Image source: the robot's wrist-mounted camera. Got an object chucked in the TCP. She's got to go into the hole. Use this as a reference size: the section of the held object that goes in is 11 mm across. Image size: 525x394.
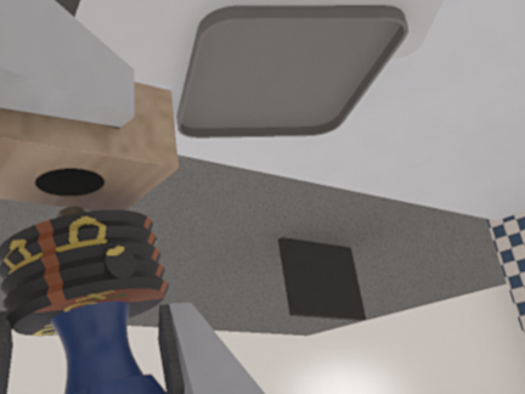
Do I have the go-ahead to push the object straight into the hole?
Not yet. Swing the object's rear end 10° left, pivoting on its leading end. Move the object 1.05 cm toward the camera. Then push it straight in.
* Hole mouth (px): (70, 183)
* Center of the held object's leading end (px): (70, 211)
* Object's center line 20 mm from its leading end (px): (90, 313)
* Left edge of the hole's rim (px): (34, 183)
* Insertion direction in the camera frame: [-0.05, -0.90, 0.44]
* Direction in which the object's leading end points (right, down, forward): [-0.22, -0.88, 0.42]
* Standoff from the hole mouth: 0.13 cm
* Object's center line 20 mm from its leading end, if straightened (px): (71, 315)
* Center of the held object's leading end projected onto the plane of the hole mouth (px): (70, 205)
